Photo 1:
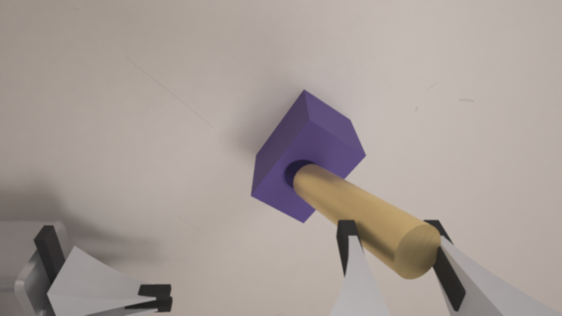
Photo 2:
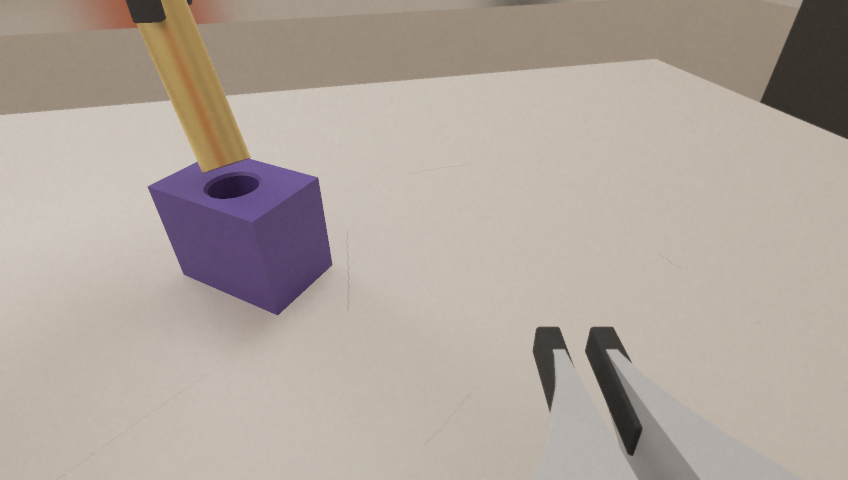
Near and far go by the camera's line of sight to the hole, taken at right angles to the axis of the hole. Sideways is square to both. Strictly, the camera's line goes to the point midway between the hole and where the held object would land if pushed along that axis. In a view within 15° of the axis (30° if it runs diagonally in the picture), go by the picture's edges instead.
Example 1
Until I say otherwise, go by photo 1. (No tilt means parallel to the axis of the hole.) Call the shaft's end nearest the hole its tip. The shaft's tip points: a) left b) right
a
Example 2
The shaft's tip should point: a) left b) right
b
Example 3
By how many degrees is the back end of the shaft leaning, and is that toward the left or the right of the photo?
24°, toward the right.
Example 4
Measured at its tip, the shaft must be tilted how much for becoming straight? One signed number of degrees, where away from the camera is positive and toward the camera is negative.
-13°
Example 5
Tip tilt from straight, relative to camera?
13° away from the camera.
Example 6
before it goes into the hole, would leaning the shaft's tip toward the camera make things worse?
no
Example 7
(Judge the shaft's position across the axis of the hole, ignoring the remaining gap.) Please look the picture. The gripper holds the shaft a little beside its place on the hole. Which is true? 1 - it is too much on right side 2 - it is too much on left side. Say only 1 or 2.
1
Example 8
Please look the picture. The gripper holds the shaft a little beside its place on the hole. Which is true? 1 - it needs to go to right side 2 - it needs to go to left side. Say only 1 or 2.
2
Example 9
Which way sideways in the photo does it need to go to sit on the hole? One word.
left
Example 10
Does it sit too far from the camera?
No.
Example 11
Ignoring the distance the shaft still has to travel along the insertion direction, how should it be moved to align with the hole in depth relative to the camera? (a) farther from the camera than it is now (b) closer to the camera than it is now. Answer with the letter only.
a
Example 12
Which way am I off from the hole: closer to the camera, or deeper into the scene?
Closer to the camera.
